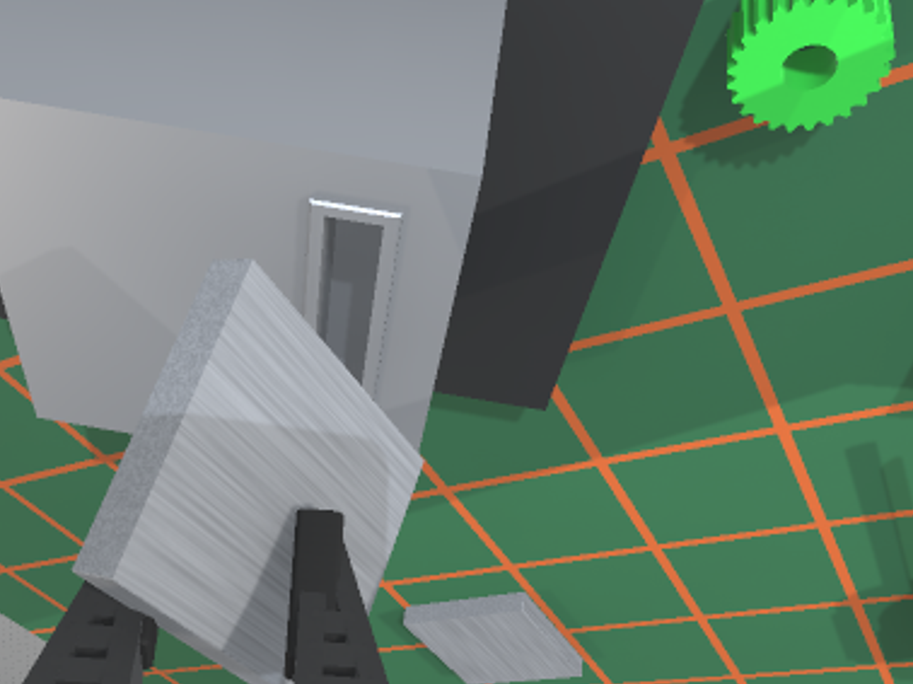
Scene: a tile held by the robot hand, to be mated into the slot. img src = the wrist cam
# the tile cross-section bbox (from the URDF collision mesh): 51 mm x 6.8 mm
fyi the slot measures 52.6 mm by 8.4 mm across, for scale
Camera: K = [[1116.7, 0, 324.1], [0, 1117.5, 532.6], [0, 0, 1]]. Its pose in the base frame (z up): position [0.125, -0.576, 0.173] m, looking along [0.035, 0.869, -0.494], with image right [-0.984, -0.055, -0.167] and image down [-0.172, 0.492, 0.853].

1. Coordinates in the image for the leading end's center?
(330, 370)
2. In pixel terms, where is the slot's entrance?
(341, 342)
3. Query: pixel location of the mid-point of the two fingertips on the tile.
(235, 517)
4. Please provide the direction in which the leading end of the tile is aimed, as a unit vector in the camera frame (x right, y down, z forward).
[0.34, -0.89, 0.30]
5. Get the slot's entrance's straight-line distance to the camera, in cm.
18.0 cm
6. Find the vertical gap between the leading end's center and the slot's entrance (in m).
0.015 m
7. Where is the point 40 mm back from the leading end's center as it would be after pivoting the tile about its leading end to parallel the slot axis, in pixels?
(277, 619)
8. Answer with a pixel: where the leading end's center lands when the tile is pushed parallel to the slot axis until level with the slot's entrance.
(346, 291)
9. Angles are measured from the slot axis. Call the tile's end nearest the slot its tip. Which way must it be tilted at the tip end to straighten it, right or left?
left
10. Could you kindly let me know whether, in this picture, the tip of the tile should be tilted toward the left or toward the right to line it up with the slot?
The tip should be tilted toward the left.
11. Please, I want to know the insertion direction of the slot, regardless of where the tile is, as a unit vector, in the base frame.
[0.00, 0.00, -1.00]
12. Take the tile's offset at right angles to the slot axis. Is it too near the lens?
Yes
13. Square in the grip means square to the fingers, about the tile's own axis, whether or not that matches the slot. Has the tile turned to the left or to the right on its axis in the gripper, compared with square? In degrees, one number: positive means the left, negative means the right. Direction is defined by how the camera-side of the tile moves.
34
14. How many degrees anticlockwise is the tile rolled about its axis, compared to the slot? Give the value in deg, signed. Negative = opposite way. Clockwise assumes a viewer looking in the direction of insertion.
31
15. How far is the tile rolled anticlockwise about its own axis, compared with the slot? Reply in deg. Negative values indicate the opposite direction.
31
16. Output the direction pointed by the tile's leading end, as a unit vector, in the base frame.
[-0.17, -0.19, -0.97]
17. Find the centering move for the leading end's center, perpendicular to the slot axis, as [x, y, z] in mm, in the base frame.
[0.0, 12.1, 0.0]
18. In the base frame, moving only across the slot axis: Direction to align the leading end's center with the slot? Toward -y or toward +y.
+y
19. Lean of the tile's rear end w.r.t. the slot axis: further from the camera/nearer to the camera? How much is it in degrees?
Further, 12 deg
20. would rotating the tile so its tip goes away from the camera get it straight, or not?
yes
